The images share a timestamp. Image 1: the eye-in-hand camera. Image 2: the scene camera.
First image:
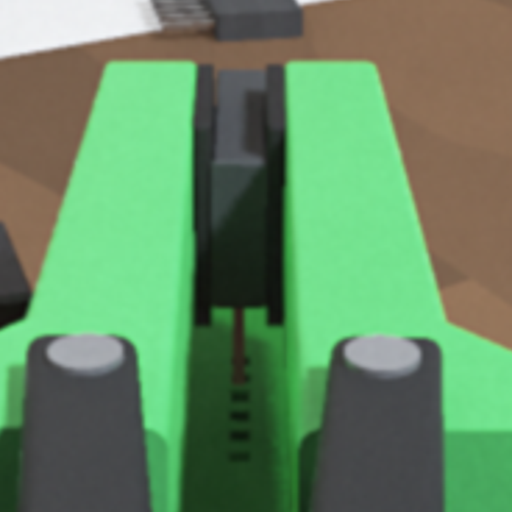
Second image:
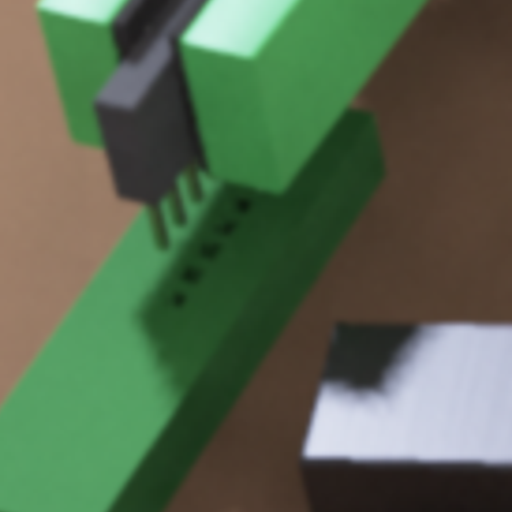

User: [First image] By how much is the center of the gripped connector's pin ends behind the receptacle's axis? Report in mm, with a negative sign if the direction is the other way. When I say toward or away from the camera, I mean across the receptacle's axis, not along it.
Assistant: 0.0
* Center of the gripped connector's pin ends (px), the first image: (239, 334)
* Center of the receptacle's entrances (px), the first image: (239, 405)
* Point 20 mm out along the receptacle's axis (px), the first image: (239, 207)
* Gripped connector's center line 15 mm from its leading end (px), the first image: (239, 183)
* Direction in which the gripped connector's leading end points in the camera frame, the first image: [0.00, 0.92, 0.38]
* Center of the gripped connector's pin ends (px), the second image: (205, 188)
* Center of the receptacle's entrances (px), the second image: (217, 238)
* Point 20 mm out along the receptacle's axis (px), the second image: (183, 97)
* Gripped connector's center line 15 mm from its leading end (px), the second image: (179, 81)
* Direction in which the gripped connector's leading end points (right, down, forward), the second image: [0.03, 0.73, 0.68]
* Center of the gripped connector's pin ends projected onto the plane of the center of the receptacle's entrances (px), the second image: (217, 238)
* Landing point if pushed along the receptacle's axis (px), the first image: (239, 405)
